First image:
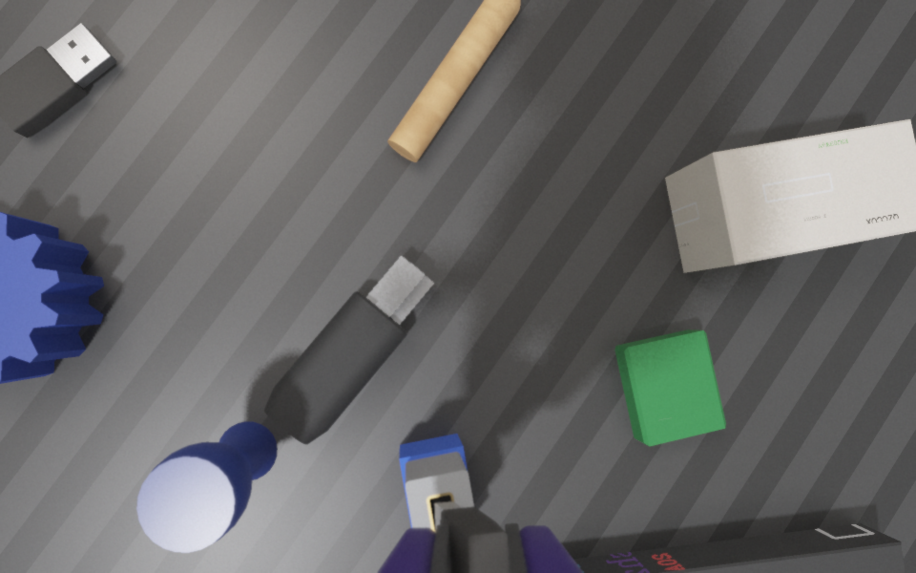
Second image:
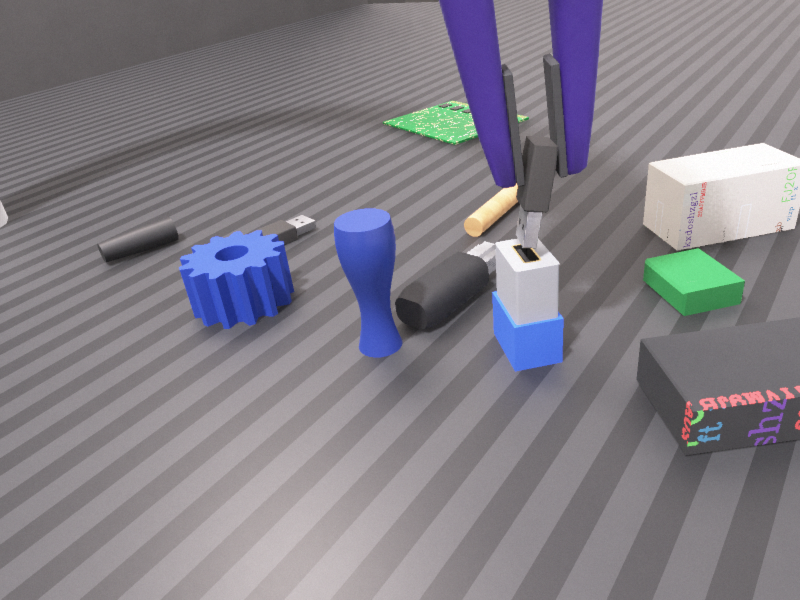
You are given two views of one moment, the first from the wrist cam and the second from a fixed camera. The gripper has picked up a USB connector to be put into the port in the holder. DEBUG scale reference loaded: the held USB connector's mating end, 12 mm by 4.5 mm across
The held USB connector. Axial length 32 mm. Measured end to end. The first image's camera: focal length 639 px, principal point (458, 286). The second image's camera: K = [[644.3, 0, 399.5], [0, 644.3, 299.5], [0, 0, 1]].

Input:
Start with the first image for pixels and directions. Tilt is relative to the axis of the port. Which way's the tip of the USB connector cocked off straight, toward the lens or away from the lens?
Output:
Away
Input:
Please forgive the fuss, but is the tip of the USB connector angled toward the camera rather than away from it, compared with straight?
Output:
No
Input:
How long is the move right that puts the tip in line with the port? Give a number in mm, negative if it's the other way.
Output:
0
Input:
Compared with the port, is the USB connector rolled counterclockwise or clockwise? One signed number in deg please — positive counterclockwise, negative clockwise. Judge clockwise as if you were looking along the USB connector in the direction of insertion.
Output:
-9
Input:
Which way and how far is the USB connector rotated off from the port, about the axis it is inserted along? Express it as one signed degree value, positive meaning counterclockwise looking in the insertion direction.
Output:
-9°
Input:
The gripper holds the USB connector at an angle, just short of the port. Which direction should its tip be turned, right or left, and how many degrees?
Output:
Right, 11 degrees
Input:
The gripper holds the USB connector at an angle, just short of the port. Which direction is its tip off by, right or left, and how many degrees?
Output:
Left, 11 degrees
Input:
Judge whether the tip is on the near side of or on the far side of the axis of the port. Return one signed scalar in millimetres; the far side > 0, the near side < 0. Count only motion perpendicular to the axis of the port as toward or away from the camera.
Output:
0
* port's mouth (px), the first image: (444, 524)
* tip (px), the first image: (445, 530)
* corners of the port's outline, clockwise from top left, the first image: (428, 498), (450, 494), (460, 549), (438, 554)
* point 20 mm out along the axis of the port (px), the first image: (451, 557)
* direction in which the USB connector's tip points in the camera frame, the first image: [-0.25, 0.13, 0.96]
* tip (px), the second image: (525, 241)
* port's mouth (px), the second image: (526, 252)
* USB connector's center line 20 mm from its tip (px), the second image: (535, 180)
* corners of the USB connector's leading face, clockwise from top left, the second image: (515, 234), (528, 235), (536, 248), (522, 247)
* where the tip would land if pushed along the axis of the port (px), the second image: (525, 253)
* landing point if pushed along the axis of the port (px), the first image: (444, 524)
